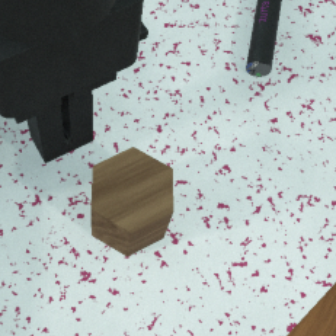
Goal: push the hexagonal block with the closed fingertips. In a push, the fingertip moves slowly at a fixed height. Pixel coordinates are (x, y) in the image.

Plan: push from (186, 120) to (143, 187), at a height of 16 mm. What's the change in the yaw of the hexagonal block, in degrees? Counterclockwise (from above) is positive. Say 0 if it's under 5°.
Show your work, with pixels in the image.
In the image, it goes mostly down.
The center of mass is at (130, 203). Projected to the push's height, it's at (129, 207).
The push's line passes through the center of mass.
Pushing down, through the center of mass, slides it with almost no turn.
Answer: 0
